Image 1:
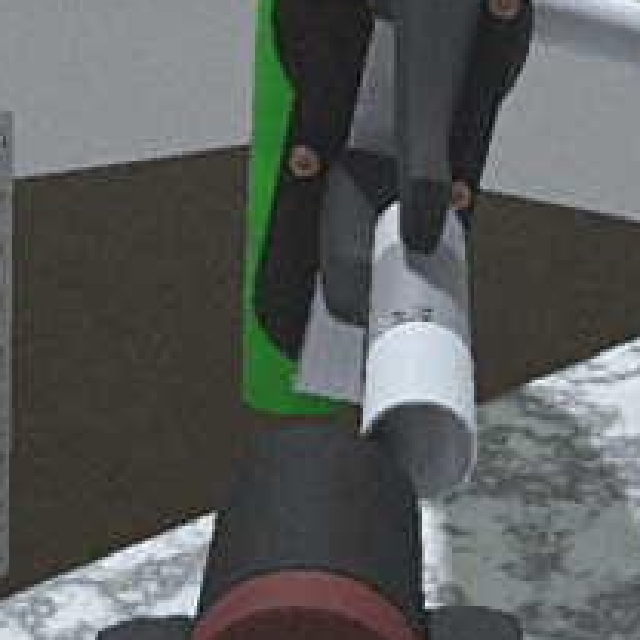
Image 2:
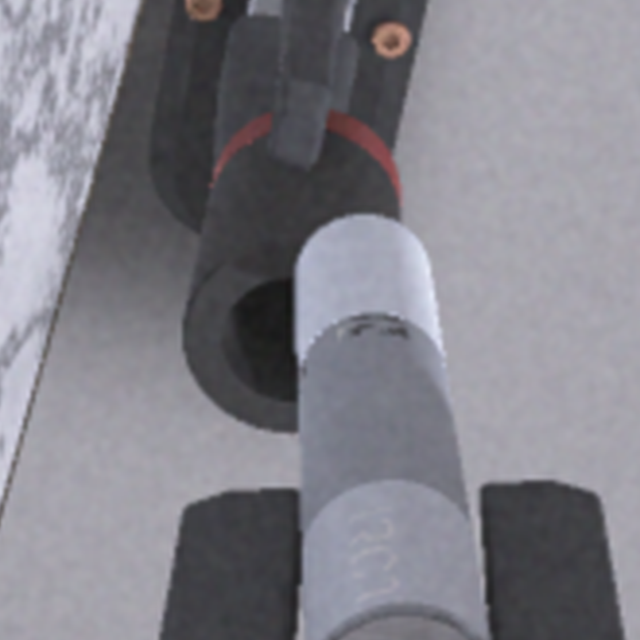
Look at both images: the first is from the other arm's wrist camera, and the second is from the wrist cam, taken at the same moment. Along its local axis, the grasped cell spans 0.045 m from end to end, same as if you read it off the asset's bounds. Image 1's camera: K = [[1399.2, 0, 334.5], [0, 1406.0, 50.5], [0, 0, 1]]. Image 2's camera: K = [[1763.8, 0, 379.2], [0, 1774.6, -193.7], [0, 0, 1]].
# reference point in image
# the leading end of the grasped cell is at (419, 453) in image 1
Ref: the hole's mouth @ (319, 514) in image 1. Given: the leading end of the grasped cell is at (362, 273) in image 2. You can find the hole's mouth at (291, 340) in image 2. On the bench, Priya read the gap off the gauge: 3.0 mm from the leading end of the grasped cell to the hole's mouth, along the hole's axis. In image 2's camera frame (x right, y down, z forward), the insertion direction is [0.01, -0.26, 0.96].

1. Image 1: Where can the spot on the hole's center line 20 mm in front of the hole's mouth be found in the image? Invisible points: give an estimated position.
(330, 402)

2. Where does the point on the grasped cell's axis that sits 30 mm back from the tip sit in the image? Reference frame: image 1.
(419, 292)

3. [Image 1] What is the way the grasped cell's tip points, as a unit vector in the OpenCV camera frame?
[-0.06, 0.32, -0.95]

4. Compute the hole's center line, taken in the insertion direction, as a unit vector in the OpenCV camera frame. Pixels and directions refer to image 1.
[-0.04, 0.25, -0.97]

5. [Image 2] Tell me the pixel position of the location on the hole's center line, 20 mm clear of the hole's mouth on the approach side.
(274, 499)

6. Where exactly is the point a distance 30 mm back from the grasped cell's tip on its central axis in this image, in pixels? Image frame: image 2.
(385, 522)

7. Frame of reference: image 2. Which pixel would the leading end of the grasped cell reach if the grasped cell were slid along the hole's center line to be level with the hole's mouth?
(363, 253)

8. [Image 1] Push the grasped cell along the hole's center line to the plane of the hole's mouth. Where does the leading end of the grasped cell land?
(419, 471)

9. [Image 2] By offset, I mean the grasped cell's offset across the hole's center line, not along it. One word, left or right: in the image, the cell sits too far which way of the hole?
right

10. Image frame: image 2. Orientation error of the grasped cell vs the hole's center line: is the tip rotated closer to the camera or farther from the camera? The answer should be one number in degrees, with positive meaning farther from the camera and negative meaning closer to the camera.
0.5

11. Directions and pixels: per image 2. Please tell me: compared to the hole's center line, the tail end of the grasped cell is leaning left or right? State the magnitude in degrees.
Right, 3.9 degrees

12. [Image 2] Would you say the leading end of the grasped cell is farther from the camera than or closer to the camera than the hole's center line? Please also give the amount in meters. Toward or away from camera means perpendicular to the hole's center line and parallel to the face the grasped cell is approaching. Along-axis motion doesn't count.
Closer, 0.0083 m

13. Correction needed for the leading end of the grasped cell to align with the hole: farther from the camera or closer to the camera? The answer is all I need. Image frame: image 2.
Farther

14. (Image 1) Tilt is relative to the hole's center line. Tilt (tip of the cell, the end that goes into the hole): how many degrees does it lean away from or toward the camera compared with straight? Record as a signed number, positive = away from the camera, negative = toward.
3.8°

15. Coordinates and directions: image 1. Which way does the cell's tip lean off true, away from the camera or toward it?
Away

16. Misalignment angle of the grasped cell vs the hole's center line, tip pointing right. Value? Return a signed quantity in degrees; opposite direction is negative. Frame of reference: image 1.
-0.8
